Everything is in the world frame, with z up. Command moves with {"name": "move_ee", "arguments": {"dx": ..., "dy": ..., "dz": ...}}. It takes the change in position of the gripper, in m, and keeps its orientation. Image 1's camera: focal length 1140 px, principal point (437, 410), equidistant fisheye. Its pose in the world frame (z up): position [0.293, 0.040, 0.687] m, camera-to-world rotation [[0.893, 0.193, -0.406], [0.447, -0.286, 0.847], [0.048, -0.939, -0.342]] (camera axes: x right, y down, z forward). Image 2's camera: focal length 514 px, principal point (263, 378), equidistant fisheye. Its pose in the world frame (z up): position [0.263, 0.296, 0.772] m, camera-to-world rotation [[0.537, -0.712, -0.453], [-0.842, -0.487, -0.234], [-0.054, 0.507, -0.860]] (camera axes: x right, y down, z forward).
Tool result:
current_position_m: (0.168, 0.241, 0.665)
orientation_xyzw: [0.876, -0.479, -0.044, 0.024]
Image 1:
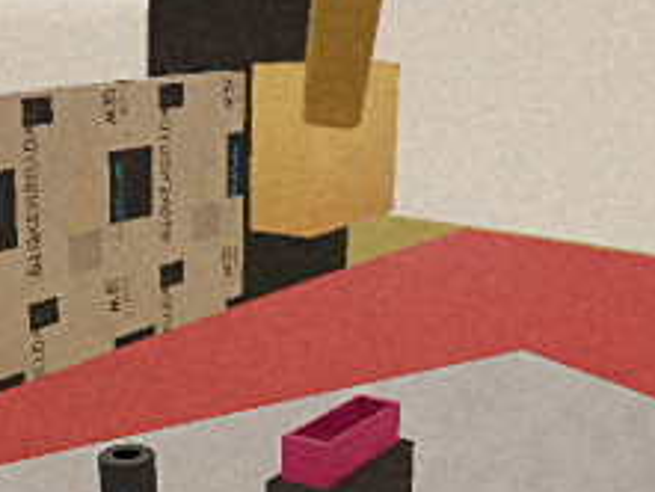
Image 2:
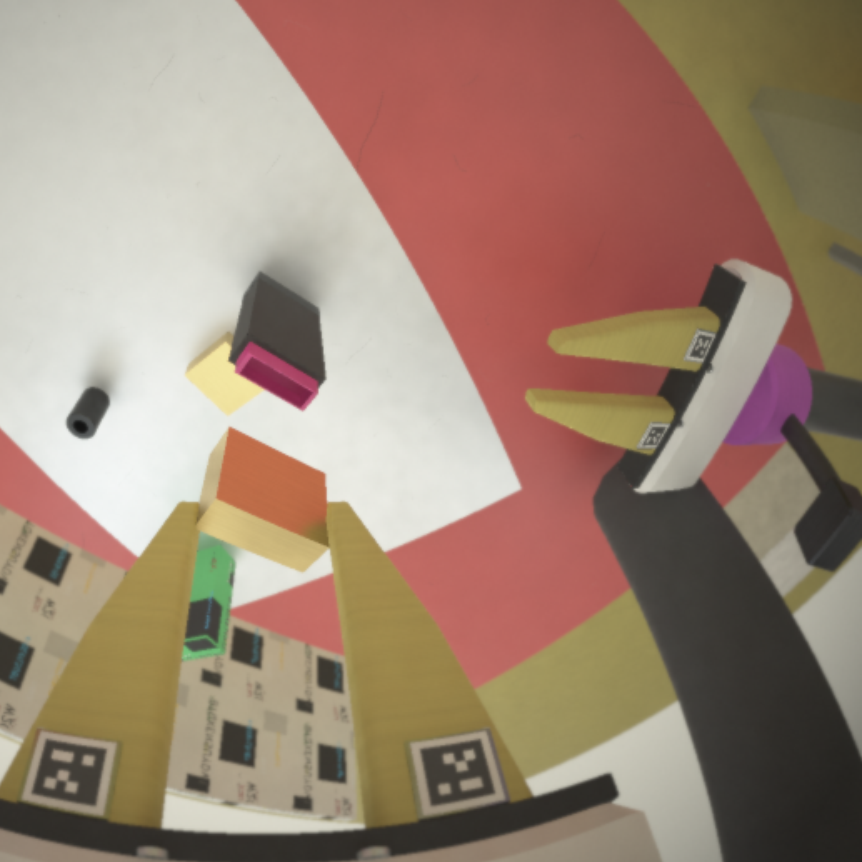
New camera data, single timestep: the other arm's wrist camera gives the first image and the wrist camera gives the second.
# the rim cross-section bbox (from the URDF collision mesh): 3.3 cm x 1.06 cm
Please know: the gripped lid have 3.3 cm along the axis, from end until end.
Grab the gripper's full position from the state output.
(0.168, 0.241, 0.665)
